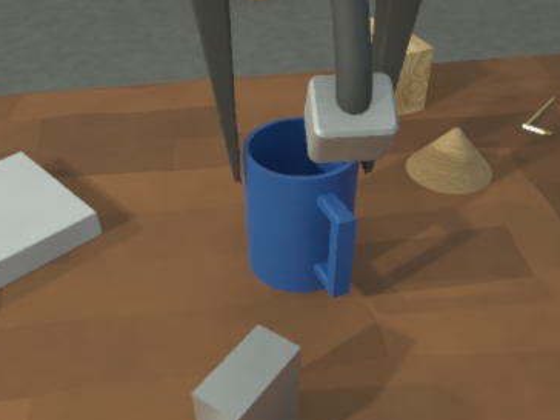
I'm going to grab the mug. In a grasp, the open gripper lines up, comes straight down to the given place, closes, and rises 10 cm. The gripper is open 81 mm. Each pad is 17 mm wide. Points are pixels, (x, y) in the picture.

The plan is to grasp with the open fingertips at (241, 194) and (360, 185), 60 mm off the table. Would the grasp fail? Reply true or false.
false
